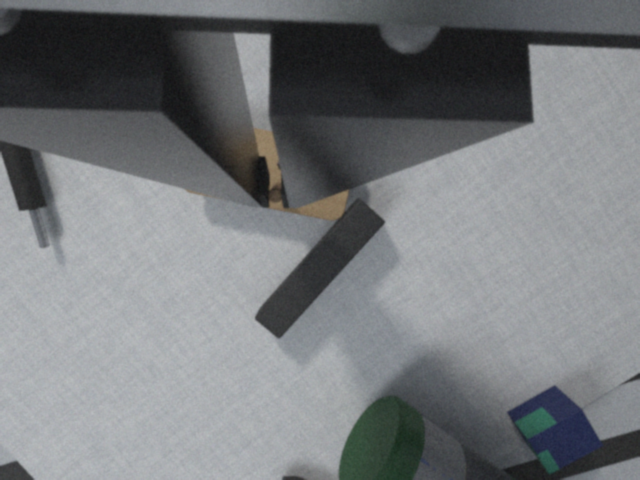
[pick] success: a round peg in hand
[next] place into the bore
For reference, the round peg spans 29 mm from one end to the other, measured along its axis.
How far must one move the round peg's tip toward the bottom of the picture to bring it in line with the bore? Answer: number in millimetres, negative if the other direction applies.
-9.7
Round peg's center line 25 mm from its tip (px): (275, 194)
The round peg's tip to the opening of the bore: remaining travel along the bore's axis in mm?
Hard to tell from nearly end-on: probably 0 to 10 mm. A side view would help.
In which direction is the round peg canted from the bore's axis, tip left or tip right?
Left
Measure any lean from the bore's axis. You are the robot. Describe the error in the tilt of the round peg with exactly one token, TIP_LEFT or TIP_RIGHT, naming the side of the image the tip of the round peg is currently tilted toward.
TIP_LEFT
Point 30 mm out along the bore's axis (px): (274, 161)
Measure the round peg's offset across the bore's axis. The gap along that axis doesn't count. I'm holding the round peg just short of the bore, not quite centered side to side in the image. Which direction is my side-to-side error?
Leftward.
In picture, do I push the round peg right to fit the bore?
Yes
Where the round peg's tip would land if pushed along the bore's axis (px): (279, 187)
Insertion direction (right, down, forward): [0.01, -0.16, 0.99]
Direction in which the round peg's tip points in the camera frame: [-0.06, -0.23, 0.97]
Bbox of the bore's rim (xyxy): [277, 157, 290, 171]
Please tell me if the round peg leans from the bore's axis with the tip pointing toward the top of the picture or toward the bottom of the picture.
Up
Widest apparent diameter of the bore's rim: 14 px
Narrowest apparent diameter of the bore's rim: 13 px
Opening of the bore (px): (283, 164)
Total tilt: 5 deg
